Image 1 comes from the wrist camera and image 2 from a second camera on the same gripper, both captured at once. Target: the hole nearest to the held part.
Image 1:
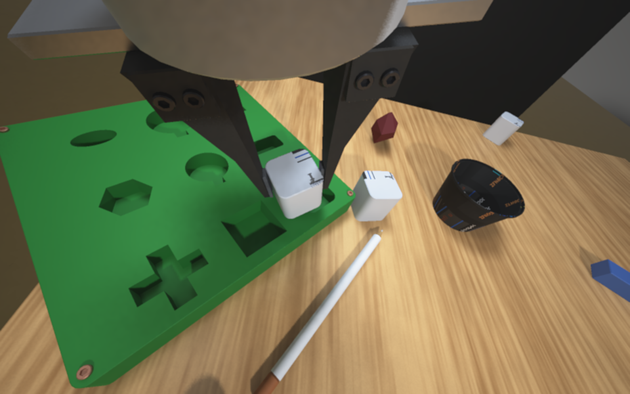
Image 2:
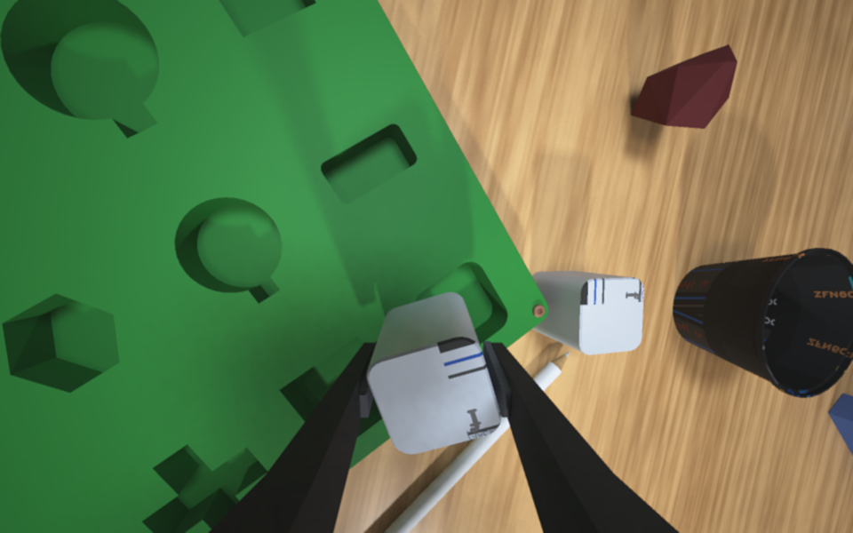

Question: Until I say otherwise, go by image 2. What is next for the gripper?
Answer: Swing the held part's back end 13° to the right and 10° toward the top of the picture, pivoting on its leading end. Roll it 14° anticlockwise, as seen from its back end. Move the held part 14 mm to the right and 8 mm toward the top of the picture. Then slide it straight in.
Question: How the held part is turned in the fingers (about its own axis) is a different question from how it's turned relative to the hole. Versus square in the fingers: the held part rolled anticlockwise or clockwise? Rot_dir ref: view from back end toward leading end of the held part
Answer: anticlockwise
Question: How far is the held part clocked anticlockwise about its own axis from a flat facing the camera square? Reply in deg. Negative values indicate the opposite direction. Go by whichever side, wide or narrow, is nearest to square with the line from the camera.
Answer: 15
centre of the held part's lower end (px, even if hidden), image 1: [297, 196]
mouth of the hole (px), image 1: [311, 192]
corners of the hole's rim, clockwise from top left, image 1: [284, 187], [313, 172], [338, 197], [310, 215]
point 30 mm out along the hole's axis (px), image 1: [320, 167]
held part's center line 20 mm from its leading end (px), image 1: [295, 184]
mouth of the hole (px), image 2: [463, 311]
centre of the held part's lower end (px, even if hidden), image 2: [432, 336]
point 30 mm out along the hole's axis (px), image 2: [497, 331]
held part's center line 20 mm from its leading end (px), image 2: [433, 365]
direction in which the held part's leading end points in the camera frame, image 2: [0.00, -0.23, 0.97]
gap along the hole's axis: 5 mm
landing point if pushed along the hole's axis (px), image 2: [429, 332]
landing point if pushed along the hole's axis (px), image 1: [296, 200]
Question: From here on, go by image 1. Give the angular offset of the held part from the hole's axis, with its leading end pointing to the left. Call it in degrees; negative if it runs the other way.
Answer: -9
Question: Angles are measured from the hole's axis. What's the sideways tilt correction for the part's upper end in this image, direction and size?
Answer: Right, 9°
